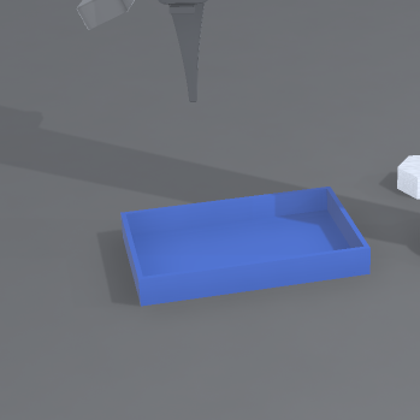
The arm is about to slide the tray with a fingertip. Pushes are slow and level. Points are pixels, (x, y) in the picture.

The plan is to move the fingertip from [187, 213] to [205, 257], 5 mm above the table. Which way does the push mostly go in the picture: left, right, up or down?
down

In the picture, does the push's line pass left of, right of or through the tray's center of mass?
Left of it

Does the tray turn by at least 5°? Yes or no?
Yes
